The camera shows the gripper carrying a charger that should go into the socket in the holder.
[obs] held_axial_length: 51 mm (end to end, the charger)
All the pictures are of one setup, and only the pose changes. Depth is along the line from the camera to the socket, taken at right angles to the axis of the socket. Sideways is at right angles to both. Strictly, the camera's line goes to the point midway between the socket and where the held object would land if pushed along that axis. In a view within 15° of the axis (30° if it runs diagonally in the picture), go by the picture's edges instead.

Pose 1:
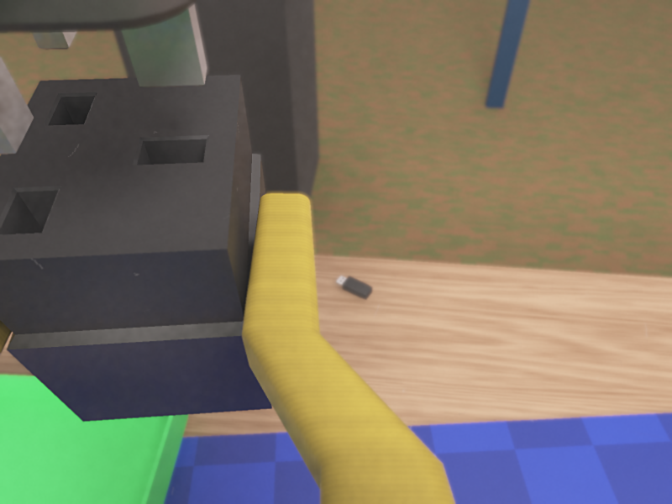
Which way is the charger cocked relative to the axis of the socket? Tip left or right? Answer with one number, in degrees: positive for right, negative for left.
0
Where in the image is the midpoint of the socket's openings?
[119, 151]

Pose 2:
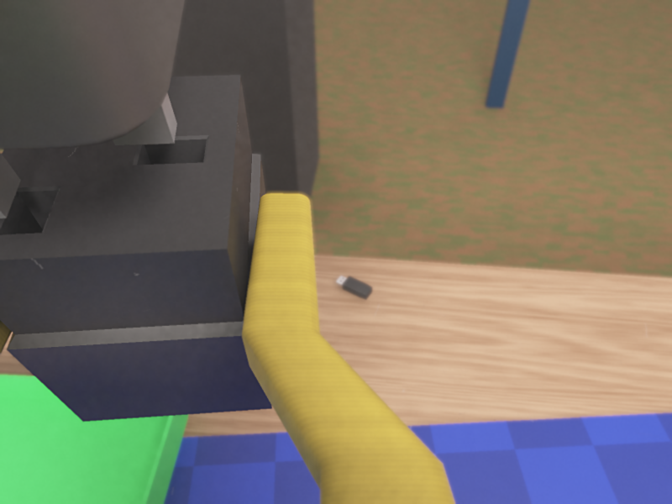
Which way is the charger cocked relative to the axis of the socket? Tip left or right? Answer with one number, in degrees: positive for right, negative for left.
2
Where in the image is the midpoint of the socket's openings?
[119, 151]

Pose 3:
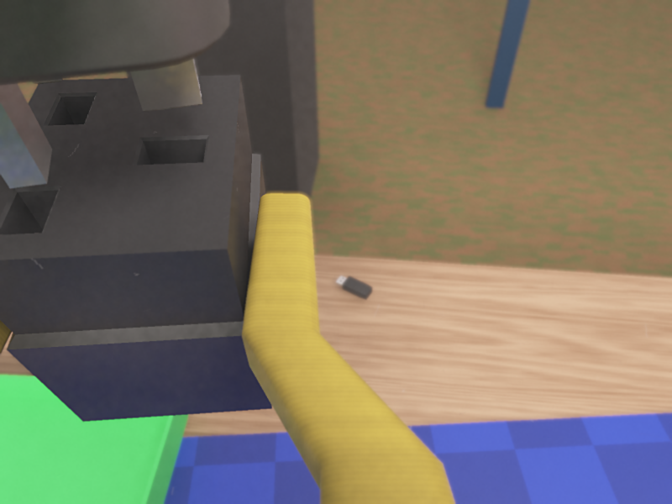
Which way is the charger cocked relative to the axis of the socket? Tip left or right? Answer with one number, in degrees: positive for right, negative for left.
-1
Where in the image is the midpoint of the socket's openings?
[119, 151]

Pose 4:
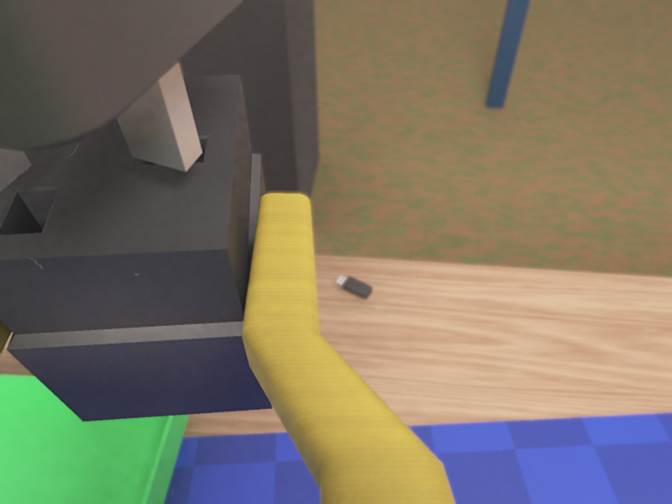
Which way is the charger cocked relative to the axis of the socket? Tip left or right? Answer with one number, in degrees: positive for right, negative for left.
0
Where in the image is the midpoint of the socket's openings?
[119, 151]

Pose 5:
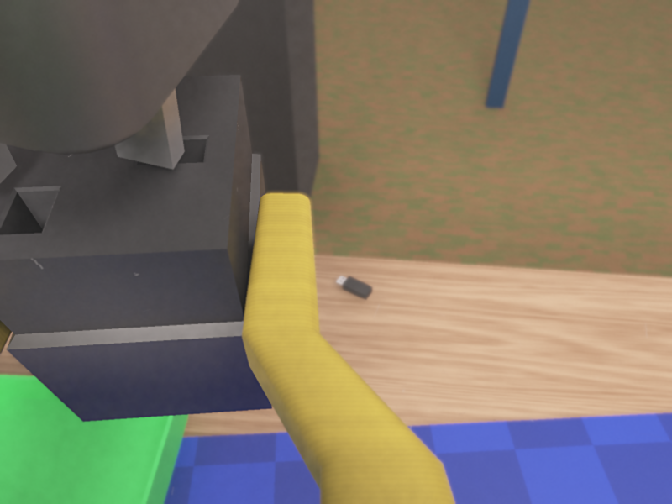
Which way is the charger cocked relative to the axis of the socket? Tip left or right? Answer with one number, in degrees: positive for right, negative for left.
-5
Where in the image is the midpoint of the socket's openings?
[119, 151]

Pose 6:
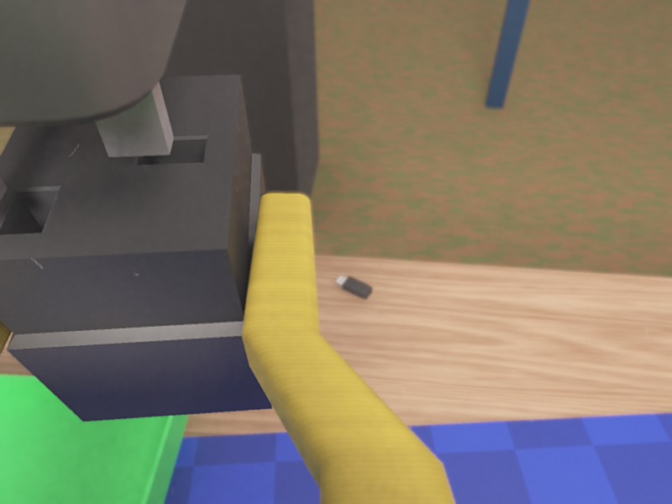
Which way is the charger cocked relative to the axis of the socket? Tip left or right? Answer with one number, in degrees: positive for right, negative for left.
-2
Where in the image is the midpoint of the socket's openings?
[119, 151]

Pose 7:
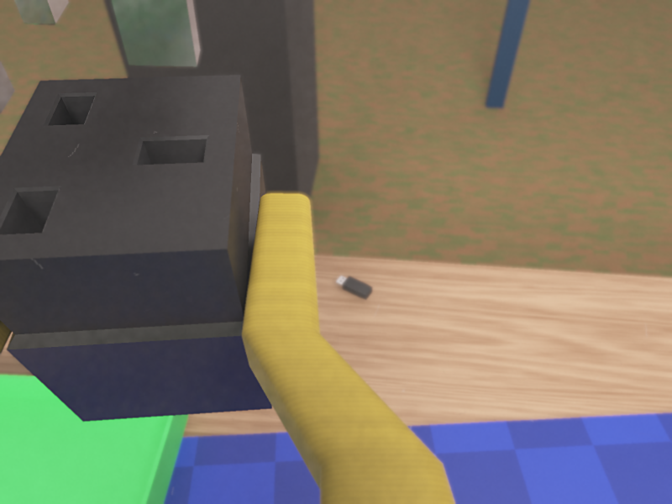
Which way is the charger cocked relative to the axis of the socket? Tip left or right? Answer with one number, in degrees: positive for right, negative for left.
-3
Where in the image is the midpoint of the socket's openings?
[119, 151]

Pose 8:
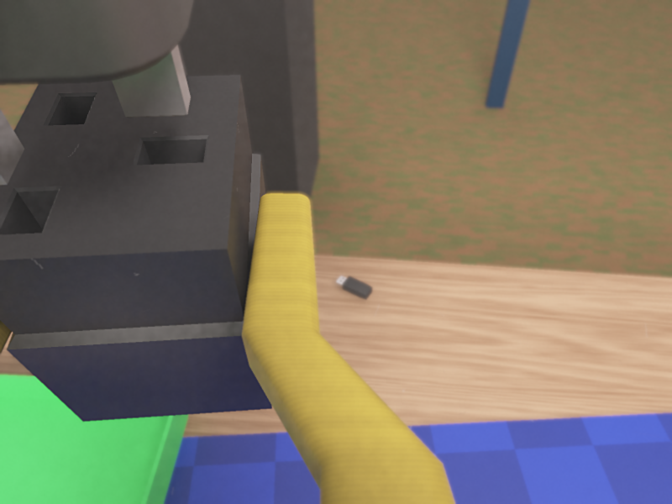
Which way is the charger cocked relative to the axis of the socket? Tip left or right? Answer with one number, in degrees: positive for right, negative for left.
0
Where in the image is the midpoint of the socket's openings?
[119, 151]
